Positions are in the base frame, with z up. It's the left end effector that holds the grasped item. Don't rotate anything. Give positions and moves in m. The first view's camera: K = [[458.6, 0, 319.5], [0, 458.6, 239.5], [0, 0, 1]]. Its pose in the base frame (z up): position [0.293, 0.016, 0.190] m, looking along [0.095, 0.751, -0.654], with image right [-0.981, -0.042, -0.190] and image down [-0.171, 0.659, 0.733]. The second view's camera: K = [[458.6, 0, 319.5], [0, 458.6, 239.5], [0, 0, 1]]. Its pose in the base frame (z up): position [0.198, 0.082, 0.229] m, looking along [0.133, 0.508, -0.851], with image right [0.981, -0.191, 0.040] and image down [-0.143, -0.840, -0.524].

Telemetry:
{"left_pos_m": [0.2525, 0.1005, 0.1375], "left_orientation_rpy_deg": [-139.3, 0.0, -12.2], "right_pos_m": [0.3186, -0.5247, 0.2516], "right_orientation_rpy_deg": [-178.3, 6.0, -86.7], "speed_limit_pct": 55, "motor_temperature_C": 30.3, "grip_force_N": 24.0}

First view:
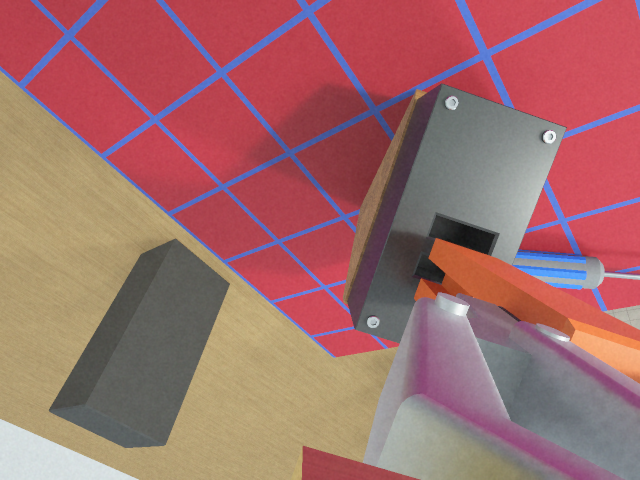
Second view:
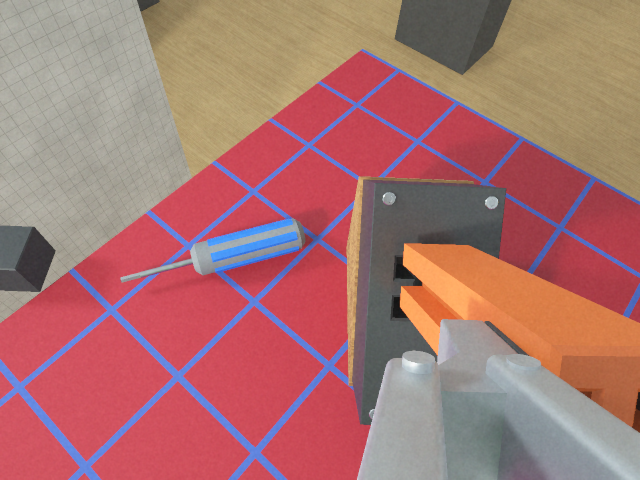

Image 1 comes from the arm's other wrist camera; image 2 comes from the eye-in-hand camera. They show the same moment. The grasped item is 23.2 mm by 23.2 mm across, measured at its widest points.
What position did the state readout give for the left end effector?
[0.2525, 0.1005, 0.1375]
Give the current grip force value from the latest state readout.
24.0 N
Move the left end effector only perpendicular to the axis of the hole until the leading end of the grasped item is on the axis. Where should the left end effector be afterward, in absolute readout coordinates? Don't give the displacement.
[0.2513, 0.0951, 0.1327]
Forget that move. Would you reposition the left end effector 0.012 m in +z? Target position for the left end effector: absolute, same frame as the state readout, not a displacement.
[0.2525, 0.1005, 0.1495]
